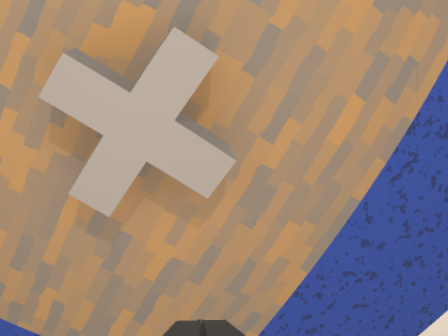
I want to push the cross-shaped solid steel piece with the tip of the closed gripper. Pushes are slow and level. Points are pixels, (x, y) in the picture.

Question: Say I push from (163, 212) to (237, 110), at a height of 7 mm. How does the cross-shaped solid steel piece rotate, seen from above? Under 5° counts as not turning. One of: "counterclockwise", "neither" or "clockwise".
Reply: counterclockwise
